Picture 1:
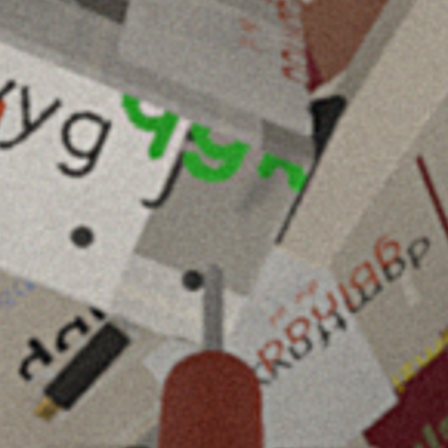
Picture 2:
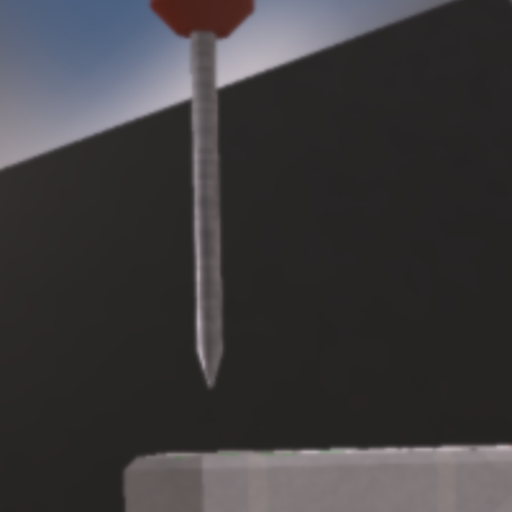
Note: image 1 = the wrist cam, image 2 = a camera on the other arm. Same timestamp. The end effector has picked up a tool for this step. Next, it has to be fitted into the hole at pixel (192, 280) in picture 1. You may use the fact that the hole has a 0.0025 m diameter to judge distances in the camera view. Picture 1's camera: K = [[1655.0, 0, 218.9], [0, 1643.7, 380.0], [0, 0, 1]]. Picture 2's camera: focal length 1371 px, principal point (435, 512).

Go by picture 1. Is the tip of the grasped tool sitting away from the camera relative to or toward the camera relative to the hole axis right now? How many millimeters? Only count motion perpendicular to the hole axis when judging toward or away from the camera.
5 mm toward

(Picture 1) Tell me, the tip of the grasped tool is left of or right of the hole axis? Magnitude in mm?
2 mm right

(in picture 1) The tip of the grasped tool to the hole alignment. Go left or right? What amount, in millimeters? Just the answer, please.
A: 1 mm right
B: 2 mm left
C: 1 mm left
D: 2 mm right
B

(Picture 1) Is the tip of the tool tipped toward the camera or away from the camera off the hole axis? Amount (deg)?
3.5° away
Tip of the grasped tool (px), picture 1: (214, 264)
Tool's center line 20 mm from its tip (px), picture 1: (212, 344)
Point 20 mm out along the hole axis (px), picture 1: (186, 370)
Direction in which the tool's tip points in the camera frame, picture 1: [0.00, -0.42, 0.91]
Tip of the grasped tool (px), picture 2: (210, 388)
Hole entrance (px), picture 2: (221, 453)
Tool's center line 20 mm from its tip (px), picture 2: (205, 142)
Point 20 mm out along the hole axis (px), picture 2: (214, 221)
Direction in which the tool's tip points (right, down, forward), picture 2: [0.00, 0.99, 0.12]
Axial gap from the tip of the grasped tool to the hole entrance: 5 mm
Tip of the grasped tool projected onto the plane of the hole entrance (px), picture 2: (212, 454)
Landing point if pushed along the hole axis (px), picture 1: (215, 242)

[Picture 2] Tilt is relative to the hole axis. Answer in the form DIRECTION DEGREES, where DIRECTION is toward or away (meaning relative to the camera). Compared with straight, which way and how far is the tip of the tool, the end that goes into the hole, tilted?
away 3.5

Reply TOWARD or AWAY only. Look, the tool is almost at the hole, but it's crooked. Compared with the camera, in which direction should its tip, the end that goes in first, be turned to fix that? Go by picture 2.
TOWARD
